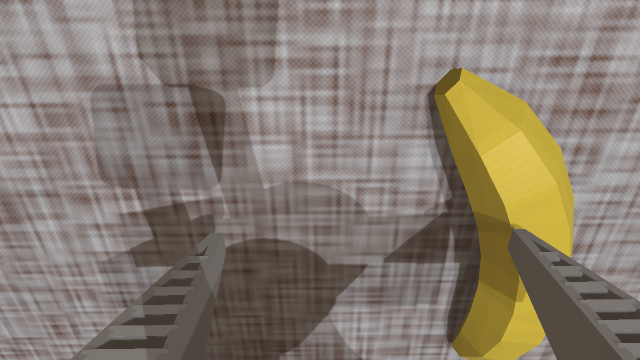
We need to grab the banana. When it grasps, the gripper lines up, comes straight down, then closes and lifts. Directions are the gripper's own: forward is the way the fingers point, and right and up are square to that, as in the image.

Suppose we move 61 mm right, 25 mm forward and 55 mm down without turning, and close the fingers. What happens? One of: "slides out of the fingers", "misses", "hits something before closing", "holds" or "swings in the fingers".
holds

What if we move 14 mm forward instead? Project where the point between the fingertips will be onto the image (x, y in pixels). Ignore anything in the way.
(362, 213)

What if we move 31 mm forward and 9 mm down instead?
(357, 204)
